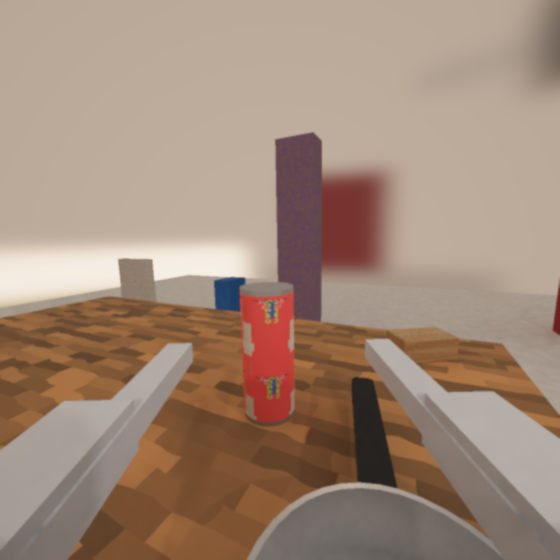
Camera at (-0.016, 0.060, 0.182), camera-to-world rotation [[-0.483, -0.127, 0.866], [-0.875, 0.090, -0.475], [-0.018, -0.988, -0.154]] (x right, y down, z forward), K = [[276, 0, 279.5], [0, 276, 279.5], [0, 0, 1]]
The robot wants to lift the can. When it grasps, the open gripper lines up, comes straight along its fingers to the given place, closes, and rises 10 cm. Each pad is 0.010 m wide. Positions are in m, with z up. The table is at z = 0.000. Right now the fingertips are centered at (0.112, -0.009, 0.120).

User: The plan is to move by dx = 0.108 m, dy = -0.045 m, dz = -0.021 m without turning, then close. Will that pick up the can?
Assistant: Yes

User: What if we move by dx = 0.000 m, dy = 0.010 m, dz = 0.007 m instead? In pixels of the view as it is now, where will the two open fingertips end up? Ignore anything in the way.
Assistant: (171, 343) and (351, 340)

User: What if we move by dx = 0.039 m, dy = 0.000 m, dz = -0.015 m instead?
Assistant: (182, 352) and (321, 349)

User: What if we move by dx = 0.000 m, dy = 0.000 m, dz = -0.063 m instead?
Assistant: (199, 452) and (361, 448)

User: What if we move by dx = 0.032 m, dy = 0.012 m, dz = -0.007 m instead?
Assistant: (164, 348) and (314, 345)

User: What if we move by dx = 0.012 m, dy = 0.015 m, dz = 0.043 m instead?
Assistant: (154, 275) and (330, 272)

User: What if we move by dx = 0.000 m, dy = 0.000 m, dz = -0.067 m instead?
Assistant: (200, 457) and (361, 454)

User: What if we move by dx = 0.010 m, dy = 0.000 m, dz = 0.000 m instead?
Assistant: (189, 345) and (352, 342)

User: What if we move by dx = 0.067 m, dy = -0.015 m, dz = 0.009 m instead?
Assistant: (193, 306) and (315, 304)
